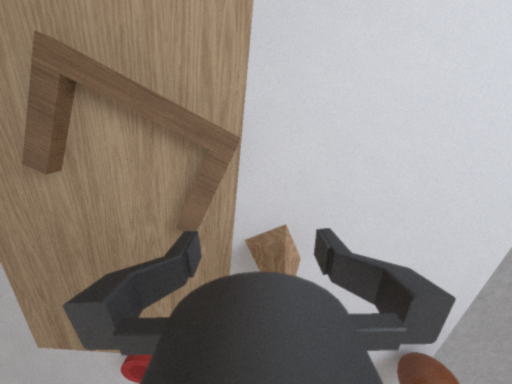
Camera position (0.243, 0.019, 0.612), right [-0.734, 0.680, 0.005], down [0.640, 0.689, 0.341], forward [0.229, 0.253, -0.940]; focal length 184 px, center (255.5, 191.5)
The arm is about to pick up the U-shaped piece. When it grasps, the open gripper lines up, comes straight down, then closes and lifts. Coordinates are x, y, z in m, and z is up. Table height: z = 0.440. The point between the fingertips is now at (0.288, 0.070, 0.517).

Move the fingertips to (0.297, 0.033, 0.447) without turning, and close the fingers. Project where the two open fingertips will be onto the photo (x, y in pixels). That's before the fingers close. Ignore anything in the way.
(184, 179) and (259, 178)

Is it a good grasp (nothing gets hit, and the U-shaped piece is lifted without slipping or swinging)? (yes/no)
yes

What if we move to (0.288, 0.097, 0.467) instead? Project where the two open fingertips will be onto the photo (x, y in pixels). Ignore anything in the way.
(238, 228) and (315, 227)

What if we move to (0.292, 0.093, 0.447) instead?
(234, 218) and (304, 217)
